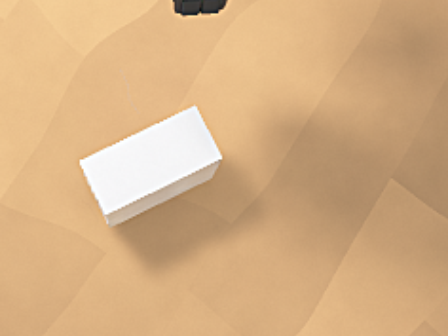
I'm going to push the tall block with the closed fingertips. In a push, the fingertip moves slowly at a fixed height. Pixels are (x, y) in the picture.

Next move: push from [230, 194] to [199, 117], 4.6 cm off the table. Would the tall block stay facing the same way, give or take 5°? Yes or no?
No
